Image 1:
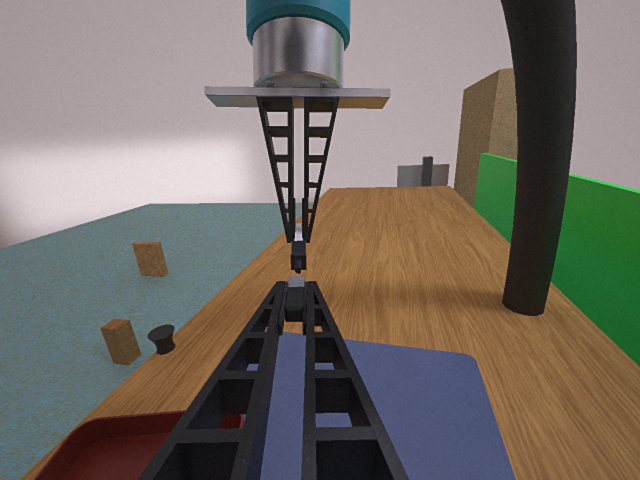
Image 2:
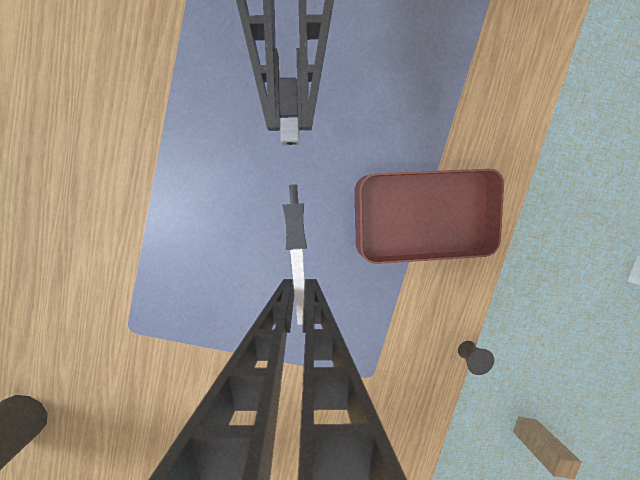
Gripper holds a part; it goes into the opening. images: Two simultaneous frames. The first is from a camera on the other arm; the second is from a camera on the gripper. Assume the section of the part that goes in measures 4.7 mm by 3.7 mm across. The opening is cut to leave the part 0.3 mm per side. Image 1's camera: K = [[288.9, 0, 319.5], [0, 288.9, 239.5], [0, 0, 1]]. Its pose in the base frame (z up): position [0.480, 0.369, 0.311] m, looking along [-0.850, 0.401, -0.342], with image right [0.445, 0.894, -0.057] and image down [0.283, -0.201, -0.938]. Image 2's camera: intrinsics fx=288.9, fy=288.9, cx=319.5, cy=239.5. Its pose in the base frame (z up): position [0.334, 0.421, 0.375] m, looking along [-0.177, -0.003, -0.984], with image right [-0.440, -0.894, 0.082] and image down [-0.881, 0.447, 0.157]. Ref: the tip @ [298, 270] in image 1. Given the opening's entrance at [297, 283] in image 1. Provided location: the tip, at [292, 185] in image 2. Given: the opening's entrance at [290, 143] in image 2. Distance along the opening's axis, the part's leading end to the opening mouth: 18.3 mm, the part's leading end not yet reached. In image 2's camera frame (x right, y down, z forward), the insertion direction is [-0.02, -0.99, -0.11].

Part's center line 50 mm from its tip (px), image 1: [298, 235]
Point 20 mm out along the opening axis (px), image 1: [298, 264]
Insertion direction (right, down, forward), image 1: [0.02, 0.39, -0.92]
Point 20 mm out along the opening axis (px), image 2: [291, 188]
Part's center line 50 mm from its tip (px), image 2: [299, 290]
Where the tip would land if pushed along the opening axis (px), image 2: [290, 144]
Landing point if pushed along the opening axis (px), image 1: [297, 287]
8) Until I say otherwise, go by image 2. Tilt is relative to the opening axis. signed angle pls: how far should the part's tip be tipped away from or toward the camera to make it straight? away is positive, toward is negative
-2.5°
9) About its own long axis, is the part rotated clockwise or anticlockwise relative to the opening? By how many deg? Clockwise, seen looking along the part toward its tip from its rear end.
Hard to tell from this view: probably between 21.0° clockwise and 8.0° anticlockwise. I'd look again from closer, or from another side.
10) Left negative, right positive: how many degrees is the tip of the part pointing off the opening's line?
-2.4°
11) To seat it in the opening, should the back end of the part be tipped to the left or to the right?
left
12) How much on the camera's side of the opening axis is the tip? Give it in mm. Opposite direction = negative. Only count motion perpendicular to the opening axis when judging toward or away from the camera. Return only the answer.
-2.7
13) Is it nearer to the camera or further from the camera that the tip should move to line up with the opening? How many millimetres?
Nearer, 2.7 mm
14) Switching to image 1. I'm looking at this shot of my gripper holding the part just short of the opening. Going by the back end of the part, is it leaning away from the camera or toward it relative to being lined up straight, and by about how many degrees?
Toward the camera, 2.0°
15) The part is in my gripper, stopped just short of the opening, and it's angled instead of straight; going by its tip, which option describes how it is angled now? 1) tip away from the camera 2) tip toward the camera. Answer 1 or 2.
1
